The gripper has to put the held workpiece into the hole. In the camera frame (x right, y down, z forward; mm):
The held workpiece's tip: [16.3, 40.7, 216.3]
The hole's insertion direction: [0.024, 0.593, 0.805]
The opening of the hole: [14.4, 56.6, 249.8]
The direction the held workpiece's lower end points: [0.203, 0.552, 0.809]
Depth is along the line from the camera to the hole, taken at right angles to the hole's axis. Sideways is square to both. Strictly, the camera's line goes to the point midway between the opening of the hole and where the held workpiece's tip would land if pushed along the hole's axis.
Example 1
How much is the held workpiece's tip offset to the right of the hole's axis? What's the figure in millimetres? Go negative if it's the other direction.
+3

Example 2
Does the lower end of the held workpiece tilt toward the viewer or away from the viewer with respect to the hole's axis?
Away

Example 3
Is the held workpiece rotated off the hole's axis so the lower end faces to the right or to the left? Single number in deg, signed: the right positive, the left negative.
+10.1

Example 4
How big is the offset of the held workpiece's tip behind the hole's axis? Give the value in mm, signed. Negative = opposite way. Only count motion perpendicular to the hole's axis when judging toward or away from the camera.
-7
